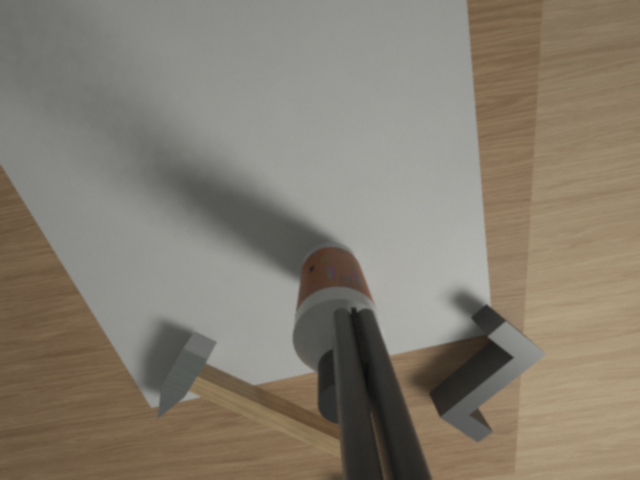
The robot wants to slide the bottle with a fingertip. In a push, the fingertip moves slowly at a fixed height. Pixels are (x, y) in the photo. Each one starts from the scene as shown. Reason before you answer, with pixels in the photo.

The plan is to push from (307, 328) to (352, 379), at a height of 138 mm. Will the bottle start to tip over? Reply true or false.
Center of mass: (334, 302)
The push is 138 mm up, and the edge of the base is 31 mm past the center of mass.
Tipping takes table friction over about 0.2, and most tables have more.
Answer: true

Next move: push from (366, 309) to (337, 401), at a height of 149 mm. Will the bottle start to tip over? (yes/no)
Center of mass: (334, 302)
The push is 149 mm up, and the edge of the base is 31 mm past the center of mass.
Tipping takes table friction over about 0.2, and most tables have more.
Answer: yes
